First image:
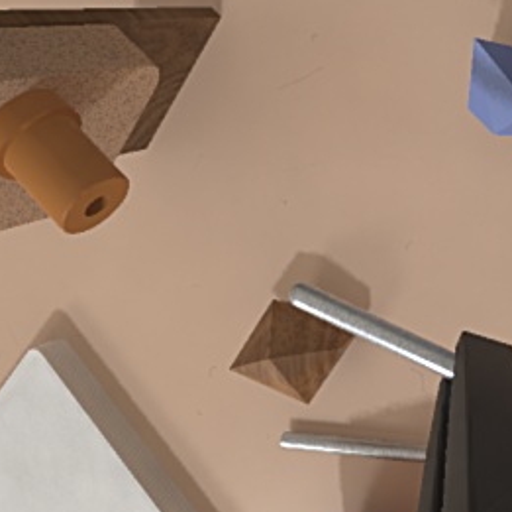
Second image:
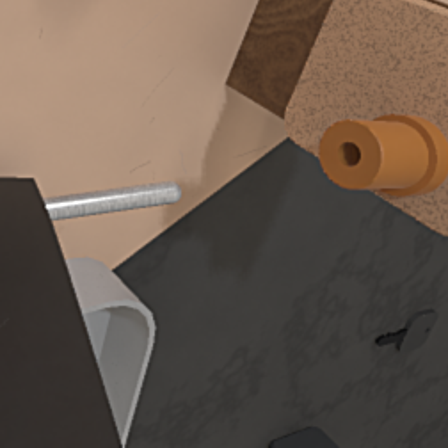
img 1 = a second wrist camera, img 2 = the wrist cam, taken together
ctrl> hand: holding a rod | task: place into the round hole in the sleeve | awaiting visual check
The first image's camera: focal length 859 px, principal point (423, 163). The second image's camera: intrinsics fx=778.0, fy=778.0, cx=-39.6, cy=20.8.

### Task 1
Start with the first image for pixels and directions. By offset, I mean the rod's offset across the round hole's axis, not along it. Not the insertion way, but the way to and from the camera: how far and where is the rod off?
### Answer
3.3 mm too close to the camera

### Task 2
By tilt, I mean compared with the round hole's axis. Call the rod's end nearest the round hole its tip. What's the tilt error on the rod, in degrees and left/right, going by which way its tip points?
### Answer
19.7° left

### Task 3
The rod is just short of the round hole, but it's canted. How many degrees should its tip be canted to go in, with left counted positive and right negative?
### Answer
-19.7°

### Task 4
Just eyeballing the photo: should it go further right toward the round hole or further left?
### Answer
It should go further left.
